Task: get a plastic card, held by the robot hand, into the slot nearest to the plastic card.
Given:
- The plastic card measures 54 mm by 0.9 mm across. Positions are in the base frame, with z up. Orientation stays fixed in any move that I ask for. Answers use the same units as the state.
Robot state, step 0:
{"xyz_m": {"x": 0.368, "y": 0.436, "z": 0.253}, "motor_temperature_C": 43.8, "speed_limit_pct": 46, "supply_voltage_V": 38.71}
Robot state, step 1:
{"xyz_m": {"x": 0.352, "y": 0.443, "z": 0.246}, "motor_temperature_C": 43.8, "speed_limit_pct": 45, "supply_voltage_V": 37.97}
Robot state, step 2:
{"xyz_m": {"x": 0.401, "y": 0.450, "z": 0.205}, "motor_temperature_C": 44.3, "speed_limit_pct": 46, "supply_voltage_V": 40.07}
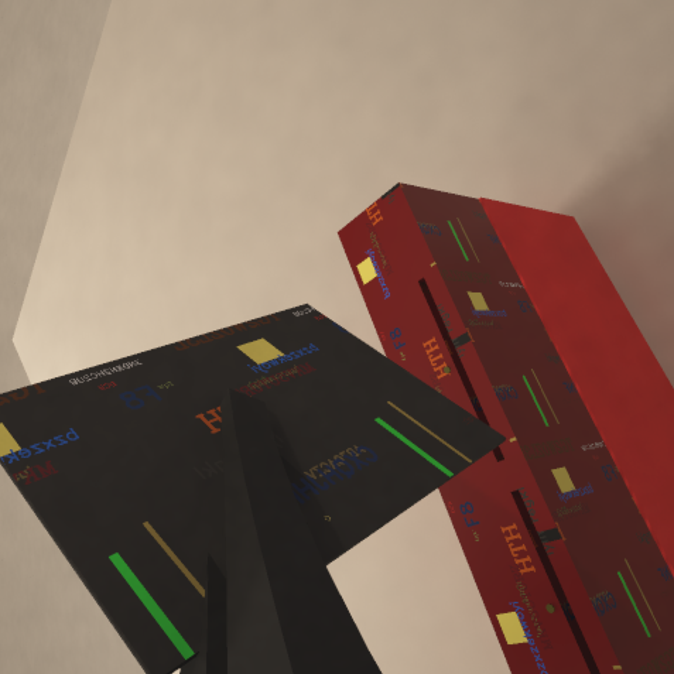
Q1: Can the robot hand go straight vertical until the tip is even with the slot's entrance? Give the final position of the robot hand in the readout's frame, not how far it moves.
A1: {"x": 0.401, "y": 0.450, "z": 0.156}
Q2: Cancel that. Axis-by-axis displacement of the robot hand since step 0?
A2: {"x": 0.033, "y": 0.014, "z": -0.048}
